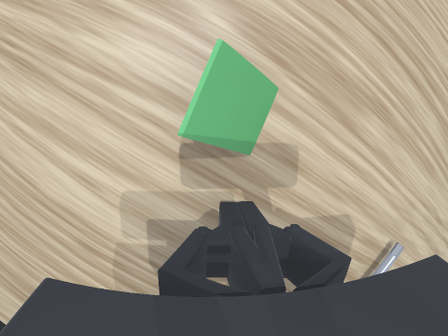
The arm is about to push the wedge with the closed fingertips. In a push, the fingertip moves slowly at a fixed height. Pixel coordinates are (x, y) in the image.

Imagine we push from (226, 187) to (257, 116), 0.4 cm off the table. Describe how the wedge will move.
It slides, and turns counterclockwise by about 40° (seen from above).
